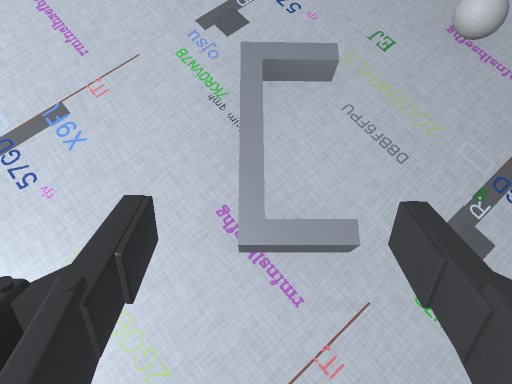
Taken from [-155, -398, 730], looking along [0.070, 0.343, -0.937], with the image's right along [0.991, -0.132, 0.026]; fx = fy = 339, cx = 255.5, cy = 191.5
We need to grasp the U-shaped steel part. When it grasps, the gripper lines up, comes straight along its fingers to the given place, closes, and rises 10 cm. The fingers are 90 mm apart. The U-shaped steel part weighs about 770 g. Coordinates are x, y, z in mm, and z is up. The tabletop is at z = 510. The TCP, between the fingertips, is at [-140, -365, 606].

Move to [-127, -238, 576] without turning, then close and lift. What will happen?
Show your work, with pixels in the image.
Open fingertips: [182, 23] and [334, 28]
Their height above the table: 66 mm
Way in: clear.
Between the pads: nothing. They close 45 mm to the side of it.
Answer: The fingers miss it, and close on air.

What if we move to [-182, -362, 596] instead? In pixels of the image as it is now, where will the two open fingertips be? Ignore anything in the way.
[53, 231] and [279, 235]

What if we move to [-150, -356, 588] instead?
[141, 211] and [348, 216]

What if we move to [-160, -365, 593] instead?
[112, 233] and [332, 237]

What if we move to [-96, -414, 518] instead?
[273, 331] and [427, 333]

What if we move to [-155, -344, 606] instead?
[113, 172] and [340, 177]

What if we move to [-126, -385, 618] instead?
[189, 261] and [463, 266]

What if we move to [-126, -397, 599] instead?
[199, 302] and [444, 306]
